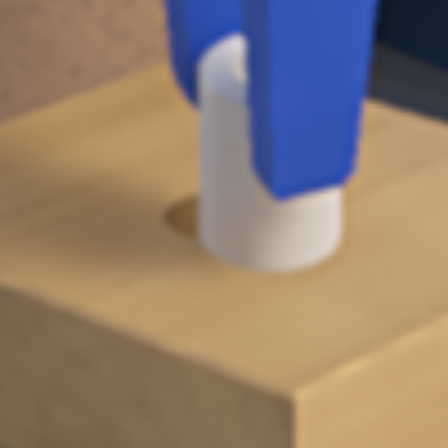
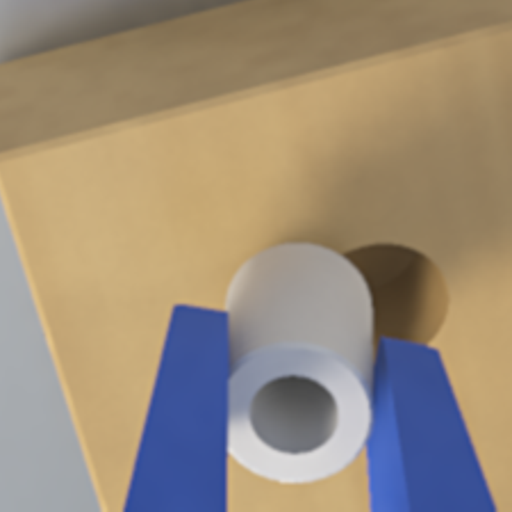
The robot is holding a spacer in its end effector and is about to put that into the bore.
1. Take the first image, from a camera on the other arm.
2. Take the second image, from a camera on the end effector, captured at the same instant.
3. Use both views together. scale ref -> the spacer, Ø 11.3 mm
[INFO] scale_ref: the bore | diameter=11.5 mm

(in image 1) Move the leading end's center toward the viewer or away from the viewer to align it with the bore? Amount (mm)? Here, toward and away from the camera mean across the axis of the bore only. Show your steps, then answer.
Image 1: leading end at [269, 231], bore at [234, 215]
Image 2: leading end at [298, 308], bore at [377, 306]
Let g be the gap along the axis, d the offset away from image 1's camera, and s the offset to the right in image 1
s ≈ 2.8 mm
In image 1 it looks -1.2 mm out along the axis: 0.92 g + 0.39 d = -1.2
In image 2 it looks -5.9 mm across the axis (right is positive): 0.63 d - 0.78 s = -5.9
Solving: g = 1.2 mm, d = -5.9 mm
=> Away, 5.9 mm
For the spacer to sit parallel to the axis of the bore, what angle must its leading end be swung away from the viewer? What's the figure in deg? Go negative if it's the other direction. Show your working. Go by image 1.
If it were straight, the spacer would be seen about 67° from end-on
It's seen about 56° from end-on
Its rear end leans 67 - 56 = 11° toward the viewer, so its leading end points away from the viewer
=> -11
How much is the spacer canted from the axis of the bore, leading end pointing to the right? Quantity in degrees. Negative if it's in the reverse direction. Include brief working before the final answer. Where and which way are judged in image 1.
Leading end at [269, 231]
10 mm back along its center line: [271, 125]
If it were straight, that would be at [268, 114]
The difference has a component of 2.2 px to the right
At about 12.72 px/mm, that's 2.2 / 12.72 = 0.2 mm
Its rear end leans asin(0.2 / 10) = 1° that way, so its leading end points to the left
=> -1
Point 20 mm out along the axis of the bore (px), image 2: [428, 467]
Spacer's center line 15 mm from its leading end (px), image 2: [294, 412]
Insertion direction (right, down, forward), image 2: [-0.11, -0.41, 0.91]
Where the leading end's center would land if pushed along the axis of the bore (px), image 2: [296, 300]
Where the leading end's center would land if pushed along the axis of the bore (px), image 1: [269, 244]
